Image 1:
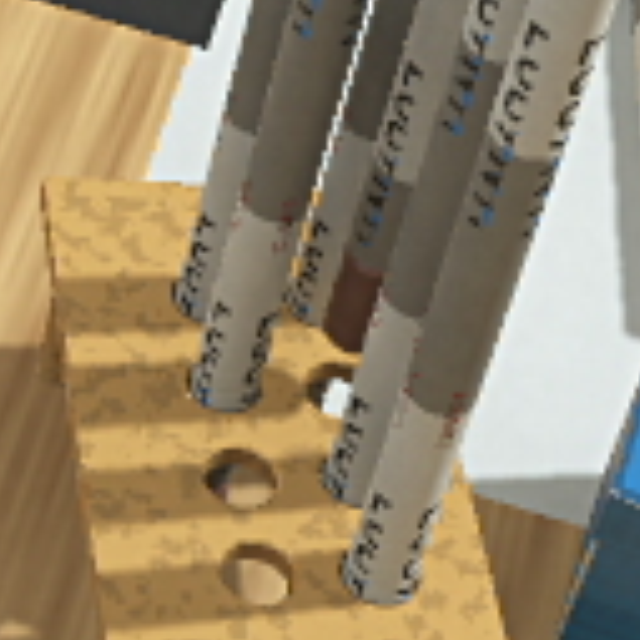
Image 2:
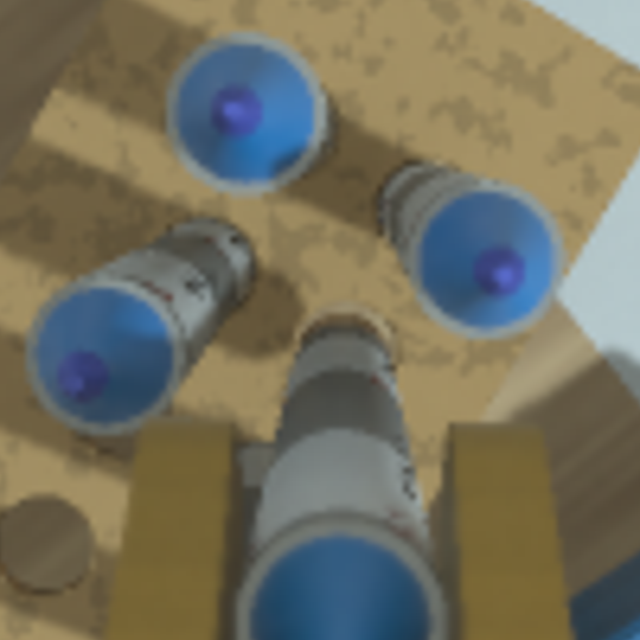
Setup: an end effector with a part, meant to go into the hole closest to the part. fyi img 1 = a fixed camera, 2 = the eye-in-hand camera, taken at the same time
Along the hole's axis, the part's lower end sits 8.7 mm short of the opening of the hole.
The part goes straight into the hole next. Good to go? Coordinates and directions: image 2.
Yes. It's lined up and straight, so slide it straight in.
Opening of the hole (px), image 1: (338, 388)
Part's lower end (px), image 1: (353, 336)
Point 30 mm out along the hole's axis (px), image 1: (396, 200)
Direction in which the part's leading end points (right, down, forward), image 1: [-0.17, 0.77, 0.62]
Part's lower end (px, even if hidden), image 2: (342, 359)
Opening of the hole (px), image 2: (345, 352)
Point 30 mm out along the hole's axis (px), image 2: (345, 381)
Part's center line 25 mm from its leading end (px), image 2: (342, 386)
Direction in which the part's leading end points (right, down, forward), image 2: [-0.06, -0.17, 0.98]
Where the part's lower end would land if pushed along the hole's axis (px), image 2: (342, 352)
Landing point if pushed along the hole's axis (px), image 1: (337, 388)
